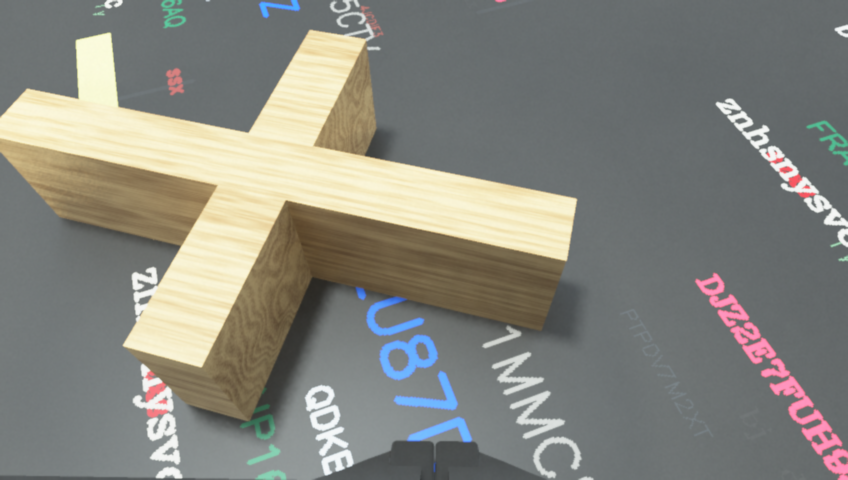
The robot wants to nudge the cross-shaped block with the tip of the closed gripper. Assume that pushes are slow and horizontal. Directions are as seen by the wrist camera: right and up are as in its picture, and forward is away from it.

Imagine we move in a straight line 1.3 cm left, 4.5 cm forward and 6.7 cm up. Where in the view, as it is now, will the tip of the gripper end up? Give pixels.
(384, 157)

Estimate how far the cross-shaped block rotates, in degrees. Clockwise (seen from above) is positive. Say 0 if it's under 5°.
-23
